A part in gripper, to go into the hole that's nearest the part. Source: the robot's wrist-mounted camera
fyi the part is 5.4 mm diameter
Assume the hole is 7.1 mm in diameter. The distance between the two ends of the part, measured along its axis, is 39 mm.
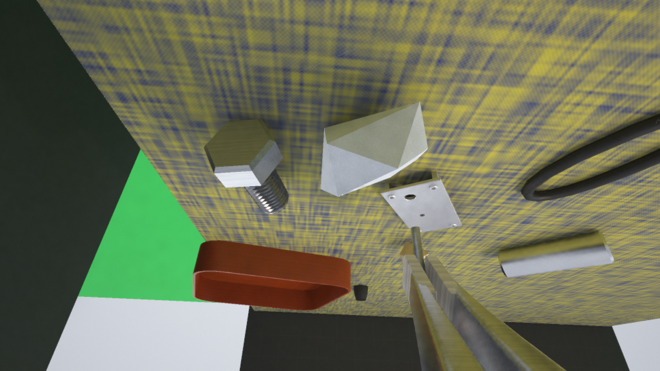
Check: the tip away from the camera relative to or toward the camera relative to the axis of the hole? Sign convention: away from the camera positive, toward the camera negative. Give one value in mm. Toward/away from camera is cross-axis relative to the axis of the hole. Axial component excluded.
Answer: -3
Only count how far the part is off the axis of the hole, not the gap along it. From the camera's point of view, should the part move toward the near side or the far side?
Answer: Toward the far side.
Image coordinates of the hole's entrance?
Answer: (410, 197)
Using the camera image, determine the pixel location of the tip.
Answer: (415, 228)
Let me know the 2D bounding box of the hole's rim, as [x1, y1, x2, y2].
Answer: [404, 194, 415, 200]
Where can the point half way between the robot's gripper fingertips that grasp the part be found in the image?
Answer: (419, 270)
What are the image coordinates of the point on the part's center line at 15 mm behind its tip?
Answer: (418, 252)
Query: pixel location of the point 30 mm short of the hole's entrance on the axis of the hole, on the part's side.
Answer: (415, 242)
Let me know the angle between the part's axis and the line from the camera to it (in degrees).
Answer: 67°
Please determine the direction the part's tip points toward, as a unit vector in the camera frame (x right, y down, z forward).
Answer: [0.03, -0.85, 0.52]
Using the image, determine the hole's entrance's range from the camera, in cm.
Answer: 20.7 cm
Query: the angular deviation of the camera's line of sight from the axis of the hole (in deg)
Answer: 61°
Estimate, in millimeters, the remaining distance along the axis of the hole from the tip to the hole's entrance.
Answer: 23 mm
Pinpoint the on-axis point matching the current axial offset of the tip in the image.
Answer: (414, 230)
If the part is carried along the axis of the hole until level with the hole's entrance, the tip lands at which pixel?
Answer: (411, 194)
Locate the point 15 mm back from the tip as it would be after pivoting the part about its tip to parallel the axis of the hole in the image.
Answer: (418, 252)
